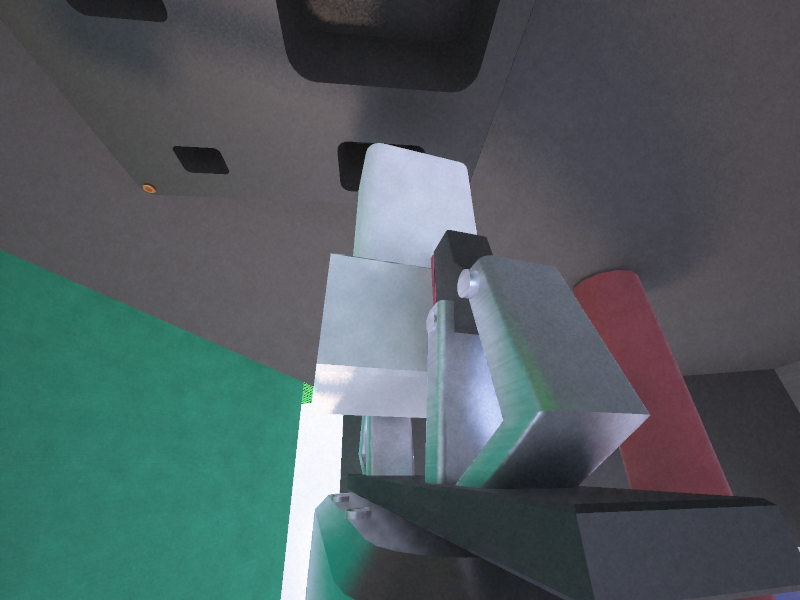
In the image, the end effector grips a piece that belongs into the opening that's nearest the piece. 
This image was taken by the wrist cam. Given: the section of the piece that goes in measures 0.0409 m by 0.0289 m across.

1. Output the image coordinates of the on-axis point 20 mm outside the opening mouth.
(381, 200)

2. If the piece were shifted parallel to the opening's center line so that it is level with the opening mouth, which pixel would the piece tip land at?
(408, 142)

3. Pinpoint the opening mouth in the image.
(381, 170)

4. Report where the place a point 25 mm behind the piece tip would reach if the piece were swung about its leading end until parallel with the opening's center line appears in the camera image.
(414, 229)

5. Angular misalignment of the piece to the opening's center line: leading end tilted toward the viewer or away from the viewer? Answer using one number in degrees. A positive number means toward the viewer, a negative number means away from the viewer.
-1

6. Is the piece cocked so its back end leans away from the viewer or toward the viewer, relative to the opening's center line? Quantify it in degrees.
1° toward

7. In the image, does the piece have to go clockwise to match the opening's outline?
No.

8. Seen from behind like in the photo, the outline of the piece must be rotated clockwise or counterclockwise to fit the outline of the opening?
counterclockwise

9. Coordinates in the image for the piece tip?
(411, 182)

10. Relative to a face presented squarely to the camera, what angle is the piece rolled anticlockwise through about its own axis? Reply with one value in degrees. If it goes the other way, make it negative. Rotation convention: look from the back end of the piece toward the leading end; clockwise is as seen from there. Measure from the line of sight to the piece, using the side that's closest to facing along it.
-18

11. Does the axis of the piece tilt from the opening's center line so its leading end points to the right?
Yes

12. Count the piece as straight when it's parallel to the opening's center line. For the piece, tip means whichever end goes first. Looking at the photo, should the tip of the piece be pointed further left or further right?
It should be pointed further left.

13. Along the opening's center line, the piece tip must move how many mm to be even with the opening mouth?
25.6 mm

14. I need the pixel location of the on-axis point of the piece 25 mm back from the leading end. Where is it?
(412, 229)

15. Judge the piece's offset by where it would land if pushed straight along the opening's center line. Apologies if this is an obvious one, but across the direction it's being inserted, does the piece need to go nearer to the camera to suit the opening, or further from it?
further

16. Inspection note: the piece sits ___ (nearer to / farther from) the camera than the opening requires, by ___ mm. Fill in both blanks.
Nearer to, 14.7 mm
